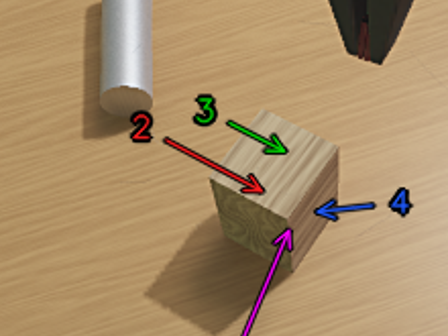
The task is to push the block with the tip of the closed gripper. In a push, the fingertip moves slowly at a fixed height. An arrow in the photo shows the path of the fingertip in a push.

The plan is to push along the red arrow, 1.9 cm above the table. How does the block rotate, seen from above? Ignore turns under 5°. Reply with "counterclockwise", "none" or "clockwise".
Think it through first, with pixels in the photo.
The push goes from [166, 140] to [261, 190].
In the photo, it goes mostly right.
The center of mass is at [278, 193]. Projected to the push's height, it's at [279, 200].
The push's line passes through the center of mass.
Pushing right, through the center of mass, slides it with almost no turn.
Answer: none
